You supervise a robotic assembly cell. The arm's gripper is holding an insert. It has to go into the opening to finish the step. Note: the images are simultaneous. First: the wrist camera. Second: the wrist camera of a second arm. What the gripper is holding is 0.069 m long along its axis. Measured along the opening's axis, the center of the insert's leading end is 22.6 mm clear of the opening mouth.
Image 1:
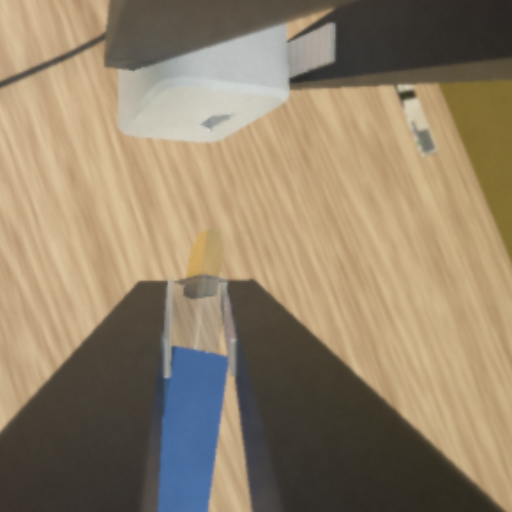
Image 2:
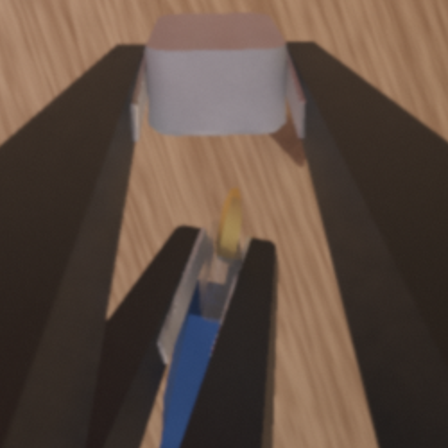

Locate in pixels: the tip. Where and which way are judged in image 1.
[207, 231]
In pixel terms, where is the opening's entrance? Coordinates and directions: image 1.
[214, 122]
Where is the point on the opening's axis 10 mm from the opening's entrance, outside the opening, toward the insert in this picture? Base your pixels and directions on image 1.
[215, 169]
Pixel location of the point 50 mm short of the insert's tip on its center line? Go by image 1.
[165, 493]
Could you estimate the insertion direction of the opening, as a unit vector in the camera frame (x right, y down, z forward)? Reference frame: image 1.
[-0.01, -0.99, 0.16]
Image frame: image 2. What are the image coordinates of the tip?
[235, 192]
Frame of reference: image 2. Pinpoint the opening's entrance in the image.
[236, 101]
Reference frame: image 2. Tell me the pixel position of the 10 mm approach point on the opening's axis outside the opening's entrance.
[236, 146]
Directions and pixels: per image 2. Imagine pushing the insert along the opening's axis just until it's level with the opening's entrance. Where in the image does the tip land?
[234, 94]
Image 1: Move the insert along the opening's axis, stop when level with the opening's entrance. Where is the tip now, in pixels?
[205, 127]
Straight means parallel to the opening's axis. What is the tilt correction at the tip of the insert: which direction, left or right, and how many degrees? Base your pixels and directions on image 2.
Left, 13°
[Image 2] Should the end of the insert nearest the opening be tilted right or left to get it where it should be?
left
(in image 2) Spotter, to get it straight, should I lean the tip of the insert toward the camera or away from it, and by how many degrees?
Toward the camera, 6°
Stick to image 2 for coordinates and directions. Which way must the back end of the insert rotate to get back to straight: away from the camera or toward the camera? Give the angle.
Away from the camera, 6°
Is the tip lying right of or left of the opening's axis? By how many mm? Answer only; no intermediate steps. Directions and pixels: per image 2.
left, 0.3 mm
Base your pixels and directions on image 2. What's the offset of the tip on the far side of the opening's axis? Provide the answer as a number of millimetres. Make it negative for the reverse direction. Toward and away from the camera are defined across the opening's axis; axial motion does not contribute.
4.4
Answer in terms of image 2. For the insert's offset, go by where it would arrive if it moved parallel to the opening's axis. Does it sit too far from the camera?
Yes.
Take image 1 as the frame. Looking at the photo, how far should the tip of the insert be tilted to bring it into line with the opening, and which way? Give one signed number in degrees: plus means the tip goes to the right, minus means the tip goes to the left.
-10°
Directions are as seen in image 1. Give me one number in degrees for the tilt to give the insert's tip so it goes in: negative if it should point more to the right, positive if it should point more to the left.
+10°
